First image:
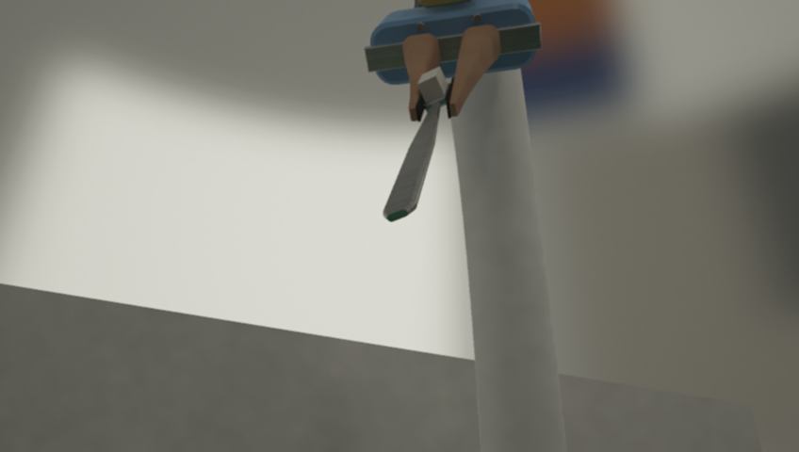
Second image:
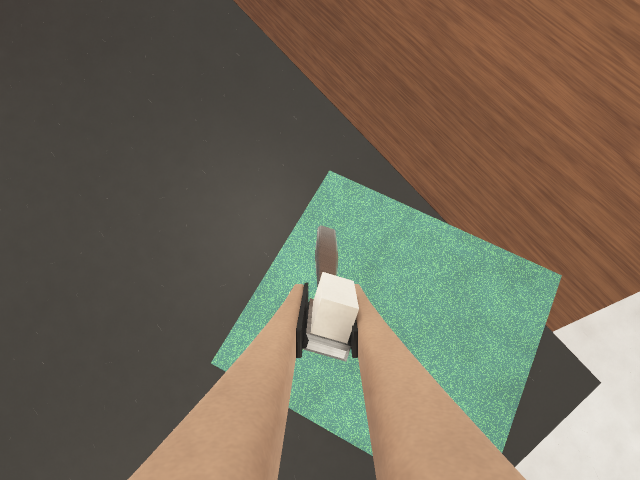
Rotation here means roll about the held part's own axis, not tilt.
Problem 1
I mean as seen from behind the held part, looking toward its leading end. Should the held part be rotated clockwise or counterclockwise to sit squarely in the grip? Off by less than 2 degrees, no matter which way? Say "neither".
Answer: counterclockwise
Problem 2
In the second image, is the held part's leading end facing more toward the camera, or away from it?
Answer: away
